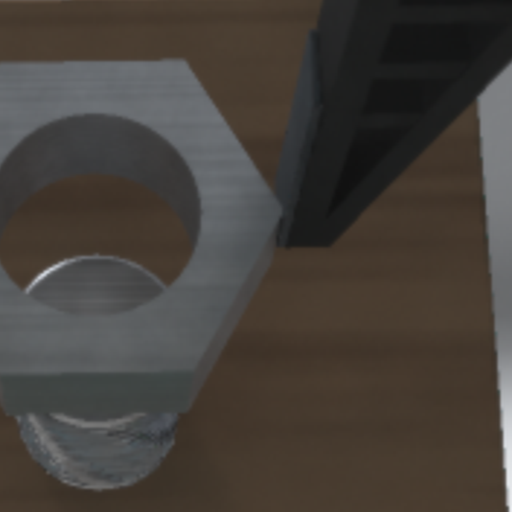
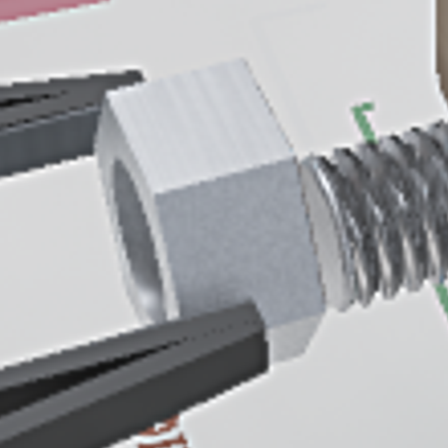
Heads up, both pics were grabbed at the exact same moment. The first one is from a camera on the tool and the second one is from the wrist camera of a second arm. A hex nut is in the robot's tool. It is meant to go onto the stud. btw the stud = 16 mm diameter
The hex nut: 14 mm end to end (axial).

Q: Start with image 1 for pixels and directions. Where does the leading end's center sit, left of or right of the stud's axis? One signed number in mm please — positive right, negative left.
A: -0.1
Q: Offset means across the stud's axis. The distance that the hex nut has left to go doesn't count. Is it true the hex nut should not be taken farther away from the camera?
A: Yes
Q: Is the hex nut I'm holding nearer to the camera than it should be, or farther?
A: It's farther than it should be.
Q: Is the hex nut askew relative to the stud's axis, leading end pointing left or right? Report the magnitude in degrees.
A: 0°
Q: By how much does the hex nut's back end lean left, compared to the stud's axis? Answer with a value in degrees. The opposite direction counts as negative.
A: 0
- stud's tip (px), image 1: (97, 339)
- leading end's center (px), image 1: (94, 266)
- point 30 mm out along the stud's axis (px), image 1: (95, 224)
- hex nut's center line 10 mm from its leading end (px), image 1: (94, 228)
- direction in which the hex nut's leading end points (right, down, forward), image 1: [0.01, 0.30, 0.95]
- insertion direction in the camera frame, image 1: [0.01, 0.30, 0.95]
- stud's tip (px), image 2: (317, 236)
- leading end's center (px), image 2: (275, 207)
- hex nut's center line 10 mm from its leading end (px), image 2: (175, 235)
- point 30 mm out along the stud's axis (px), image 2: (16, 320)
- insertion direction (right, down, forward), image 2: [0.92, -0.23, 0.30]
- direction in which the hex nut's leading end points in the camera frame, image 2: [0.92, -0.23, 0.30]
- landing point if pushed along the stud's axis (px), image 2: (316, 196)
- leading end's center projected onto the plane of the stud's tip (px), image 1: (95, 281)
